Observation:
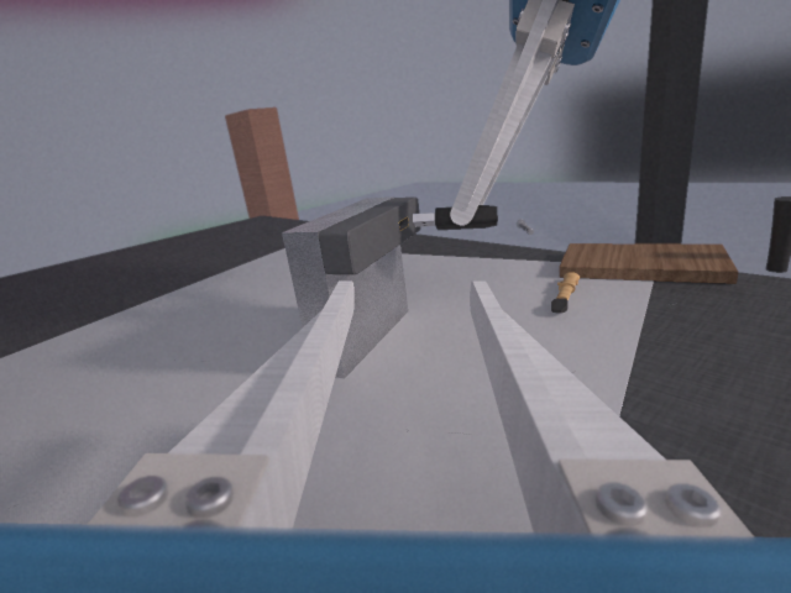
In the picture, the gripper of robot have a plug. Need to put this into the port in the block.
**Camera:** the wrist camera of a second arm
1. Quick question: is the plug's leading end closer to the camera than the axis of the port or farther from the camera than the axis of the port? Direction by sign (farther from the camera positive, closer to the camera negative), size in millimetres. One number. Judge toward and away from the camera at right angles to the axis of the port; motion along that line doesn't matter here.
0
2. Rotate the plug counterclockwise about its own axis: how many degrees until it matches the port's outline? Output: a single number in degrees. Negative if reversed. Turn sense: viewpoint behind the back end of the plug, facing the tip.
26
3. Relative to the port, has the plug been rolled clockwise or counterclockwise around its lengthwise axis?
Clockwise
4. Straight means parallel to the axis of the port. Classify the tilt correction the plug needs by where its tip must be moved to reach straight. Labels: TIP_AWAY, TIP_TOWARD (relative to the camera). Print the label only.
TIP_AWAY
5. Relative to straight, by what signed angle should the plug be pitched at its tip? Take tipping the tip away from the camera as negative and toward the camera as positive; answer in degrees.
-15°
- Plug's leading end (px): (414, 220)
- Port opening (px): (403, 223)
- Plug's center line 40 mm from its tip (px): (489, 216)
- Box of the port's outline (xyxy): [398, 217, 408, 230]
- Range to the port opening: 24.8 cm
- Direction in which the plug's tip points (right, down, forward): [-0.98, 0.02, 0.19]
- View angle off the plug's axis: 82°
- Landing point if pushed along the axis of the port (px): (403, 220)
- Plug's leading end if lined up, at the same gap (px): (414, 223)
